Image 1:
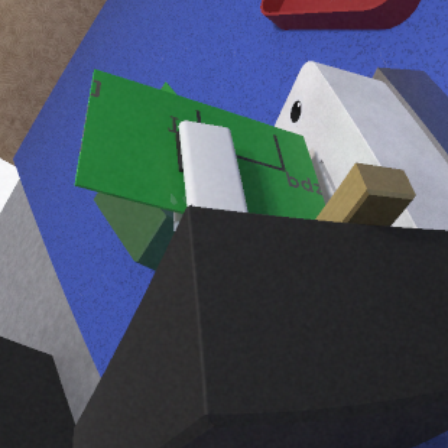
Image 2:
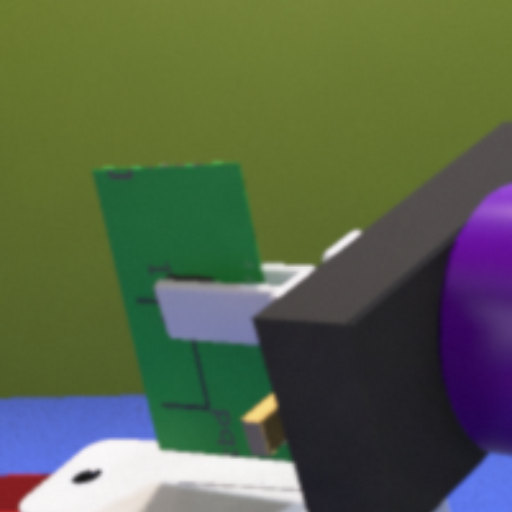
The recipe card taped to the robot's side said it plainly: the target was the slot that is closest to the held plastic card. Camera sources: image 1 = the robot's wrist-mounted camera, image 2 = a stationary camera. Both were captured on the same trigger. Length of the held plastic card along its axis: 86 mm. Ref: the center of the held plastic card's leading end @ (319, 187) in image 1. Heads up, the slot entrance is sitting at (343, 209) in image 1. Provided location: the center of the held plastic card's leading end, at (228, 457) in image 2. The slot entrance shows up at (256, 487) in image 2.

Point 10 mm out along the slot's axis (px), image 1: (320, 205)
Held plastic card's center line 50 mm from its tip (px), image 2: (191, 291)
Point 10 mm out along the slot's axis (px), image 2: (247, 457)
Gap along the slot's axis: 8.6 mm
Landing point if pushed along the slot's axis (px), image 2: (236, 483)
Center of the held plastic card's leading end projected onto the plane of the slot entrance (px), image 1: (338, 190)
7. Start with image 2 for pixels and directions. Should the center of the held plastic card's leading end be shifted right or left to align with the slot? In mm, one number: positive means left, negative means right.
-5.3
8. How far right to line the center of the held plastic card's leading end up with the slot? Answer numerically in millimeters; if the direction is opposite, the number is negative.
+5.3
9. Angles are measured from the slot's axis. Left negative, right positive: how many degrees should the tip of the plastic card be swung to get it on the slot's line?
3°
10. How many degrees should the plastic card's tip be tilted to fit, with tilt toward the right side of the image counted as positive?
3°
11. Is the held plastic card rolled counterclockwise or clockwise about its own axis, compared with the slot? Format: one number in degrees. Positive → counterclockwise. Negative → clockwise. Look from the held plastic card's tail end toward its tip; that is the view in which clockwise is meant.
-6
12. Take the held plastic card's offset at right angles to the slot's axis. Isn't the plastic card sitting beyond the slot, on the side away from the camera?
Yes
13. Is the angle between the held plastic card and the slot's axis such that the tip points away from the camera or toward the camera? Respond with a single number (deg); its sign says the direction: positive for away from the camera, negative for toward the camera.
-5
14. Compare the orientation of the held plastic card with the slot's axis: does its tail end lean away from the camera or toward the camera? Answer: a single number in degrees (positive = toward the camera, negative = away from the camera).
-5
